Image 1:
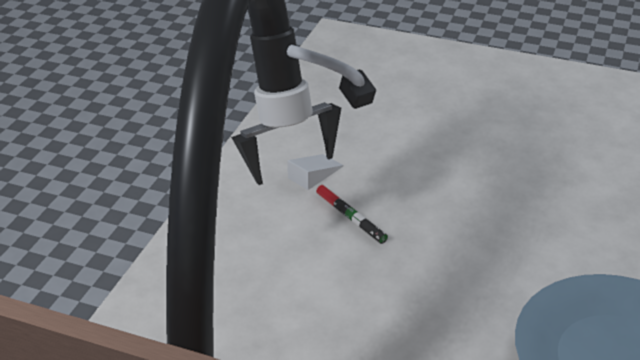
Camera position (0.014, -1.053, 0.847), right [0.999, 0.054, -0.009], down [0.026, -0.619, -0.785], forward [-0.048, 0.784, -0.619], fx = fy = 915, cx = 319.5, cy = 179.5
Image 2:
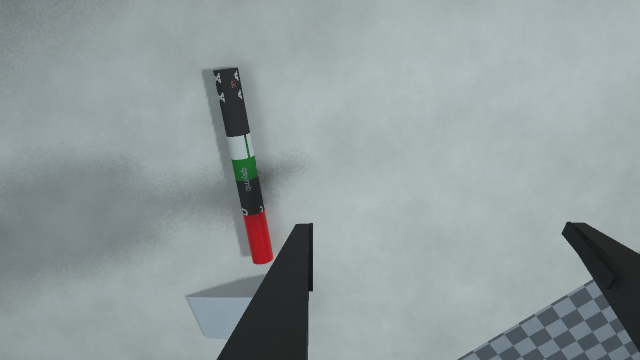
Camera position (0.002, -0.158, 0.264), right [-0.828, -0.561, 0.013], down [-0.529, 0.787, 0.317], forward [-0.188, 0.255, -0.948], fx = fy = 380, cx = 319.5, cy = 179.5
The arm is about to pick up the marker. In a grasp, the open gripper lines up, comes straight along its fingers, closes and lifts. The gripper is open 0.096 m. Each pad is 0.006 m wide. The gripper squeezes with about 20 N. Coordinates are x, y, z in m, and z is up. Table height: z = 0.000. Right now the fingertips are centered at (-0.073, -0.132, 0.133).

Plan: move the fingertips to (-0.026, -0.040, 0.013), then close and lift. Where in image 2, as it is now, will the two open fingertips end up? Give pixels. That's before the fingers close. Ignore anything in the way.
(188, 219) and (322, 219)

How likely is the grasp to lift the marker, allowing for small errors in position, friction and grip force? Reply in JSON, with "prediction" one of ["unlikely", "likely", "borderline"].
{"prediction": "borderline"}

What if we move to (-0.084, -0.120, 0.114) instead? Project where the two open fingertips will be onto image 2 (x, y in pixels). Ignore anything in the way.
(319, 242) and (535, 241)
